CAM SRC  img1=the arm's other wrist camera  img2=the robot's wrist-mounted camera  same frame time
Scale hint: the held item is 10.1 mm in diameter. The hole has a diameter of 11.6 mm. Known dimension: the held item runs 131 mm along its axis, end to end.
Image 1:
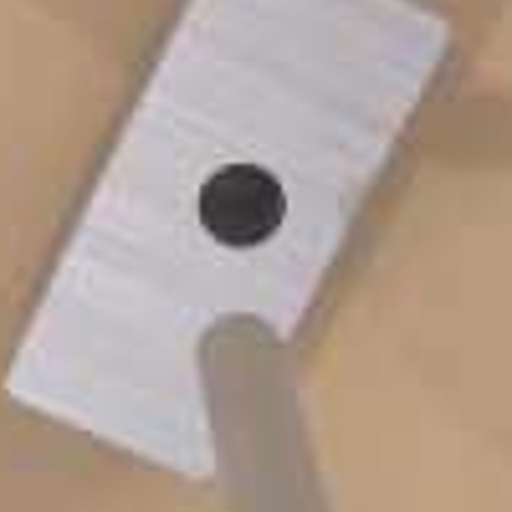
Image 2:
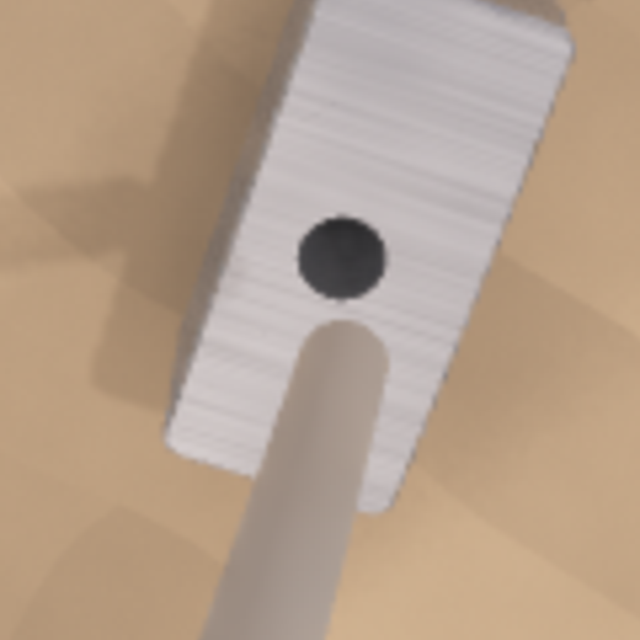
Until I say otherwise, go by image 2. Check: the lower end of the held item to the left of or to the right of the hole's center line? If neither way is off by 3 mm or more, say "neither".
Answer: neither
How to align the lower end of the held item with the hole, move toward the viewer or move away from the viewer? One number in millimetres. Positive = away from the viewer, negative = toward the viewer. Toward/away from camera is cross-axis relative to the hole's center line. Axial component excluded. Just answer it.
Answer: 5.4
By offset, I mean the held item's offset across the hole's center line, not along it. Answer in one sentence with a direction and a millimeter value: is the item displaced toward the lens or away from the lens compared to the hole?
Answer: It is displaced 5.4 mm toward the lens.
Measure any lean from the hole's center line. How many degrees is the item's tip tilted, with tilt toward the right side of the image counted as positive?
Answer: 6°
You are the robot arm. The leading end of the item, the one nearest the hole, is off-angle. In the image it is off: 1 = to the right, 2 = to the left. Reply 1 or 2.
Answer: 1
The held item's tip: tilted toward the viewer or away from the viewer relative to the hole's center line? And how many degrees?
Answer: 5° away
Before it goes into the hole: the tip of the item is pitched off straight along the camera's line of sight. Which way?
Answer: Away from the lens
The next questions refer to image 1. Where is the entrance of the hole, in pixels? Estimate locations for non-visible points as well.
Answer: (242, 205)
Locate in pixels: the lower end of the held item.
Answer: (239, 352)
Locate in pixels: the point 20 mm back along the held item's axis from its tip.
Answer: (258, 430)
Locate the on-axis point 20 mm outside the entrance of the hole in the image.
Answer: (244, 247)
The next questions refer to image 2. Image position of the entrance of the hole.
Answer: (342, 258)
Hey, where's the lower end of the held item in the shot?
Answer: (343, 363)
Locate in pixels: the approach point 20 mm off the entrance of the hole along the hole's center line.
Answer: (342, 320)
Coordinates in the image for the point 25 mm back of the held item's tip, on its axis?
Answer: (319, 446)
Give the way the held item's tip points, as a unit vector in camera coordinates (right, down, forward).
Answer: [0.19, -0.38, 0.91]
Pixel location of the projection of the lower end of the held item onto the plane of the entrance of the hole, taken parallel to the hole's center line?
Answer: (343, 220)
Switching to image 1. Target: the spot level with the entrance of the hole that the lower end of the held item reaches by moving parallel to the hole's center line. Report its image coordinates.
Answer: (235, 244)
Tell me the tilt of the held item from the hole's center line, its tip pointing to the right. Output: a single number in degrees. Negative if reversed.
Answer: -5
